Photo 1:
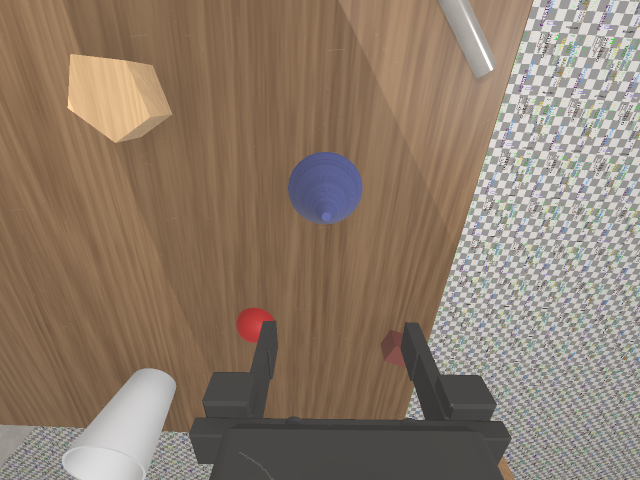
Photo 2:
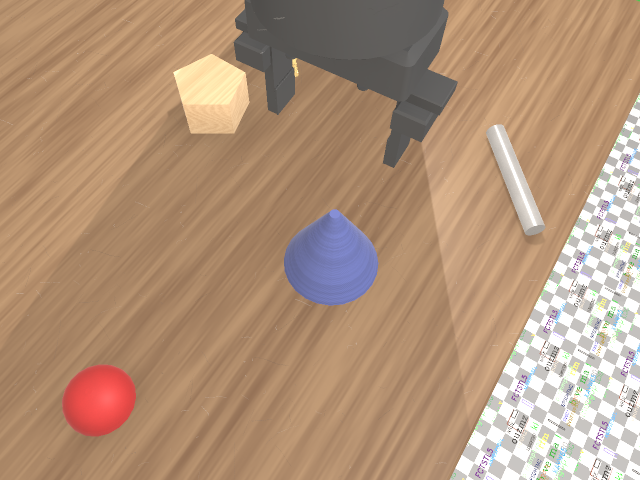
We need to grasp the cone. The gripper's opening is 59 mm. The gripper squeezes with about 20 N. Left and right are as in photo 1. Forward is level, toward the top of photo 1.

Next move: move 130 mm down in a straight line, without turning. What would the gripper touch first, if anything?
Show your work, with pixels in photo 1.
Path of the gripper's tip: [339, 334] to [331, 224]
Height above the table: 179 mm to 49 mm
Nothing is in the way.
Answer: Nothing
